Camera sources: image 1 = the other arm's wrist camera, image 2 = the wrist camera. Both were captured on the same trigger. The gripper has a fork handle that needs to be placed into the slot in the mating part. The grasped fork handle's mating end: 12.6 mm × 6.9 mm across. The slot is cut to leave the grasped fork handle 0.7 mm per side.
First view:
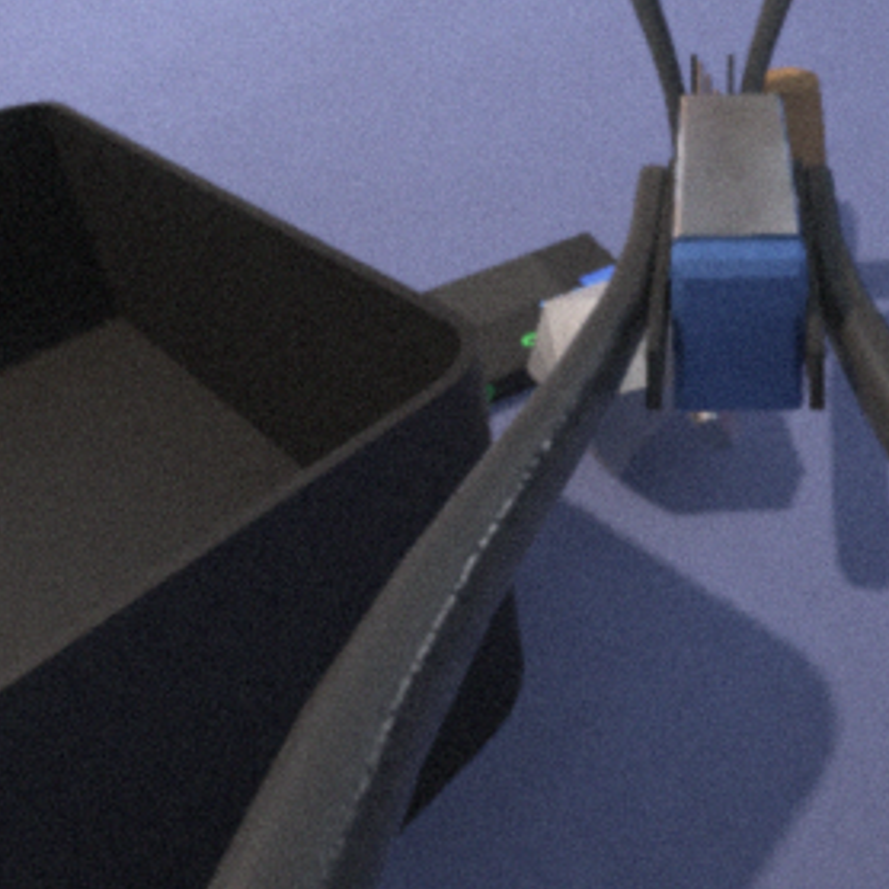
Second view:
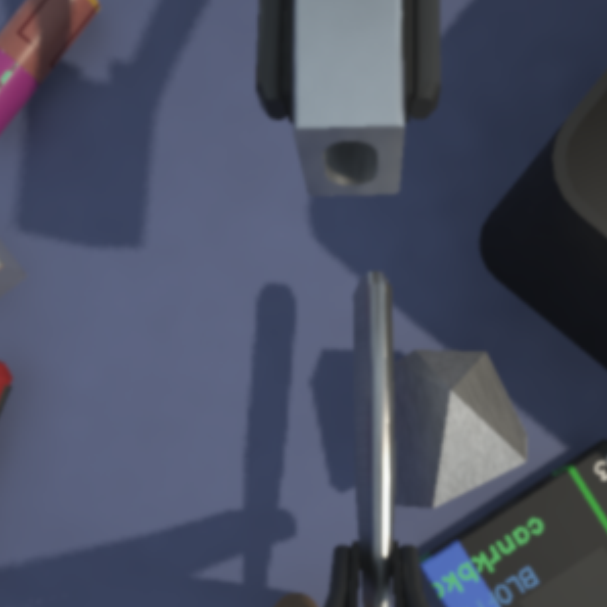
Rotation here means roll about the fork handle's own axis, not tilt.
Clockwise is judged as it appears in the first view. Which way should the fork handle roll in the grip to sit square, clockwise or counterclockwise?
Clockwise
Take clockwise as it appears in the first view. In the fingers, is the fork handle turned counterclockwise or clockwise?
Counterclockwise
